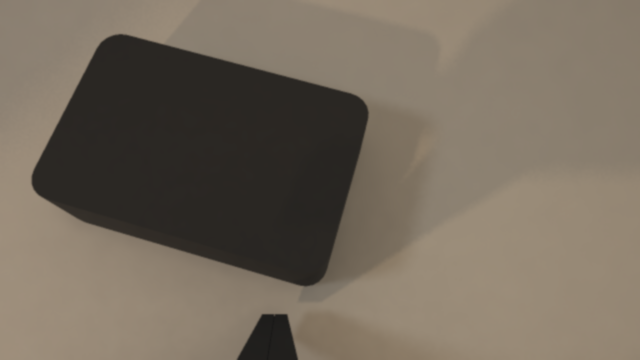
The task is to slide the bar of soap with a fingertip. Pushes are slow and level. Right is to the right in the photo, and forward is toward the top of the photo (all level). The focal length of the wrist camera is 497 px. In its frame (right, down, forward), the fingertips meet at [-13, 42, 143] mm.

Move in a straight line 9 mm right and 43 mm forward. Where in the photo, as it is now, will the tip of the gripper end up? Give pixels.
[308, 184]

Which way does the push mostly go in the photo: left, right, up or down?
up

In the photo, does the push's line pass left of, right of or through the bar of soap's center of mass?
Right of it

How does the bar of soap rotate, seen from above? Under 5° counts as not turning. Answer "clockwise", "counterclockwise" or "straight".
counterclockwise

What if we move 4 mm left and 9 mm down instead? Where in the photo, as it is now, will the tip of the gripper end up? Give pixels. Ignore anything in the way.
[262, 328]

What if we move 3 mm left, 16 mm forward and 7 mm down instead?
[268, 275]

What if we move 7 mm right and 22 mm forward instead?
[301, 251]
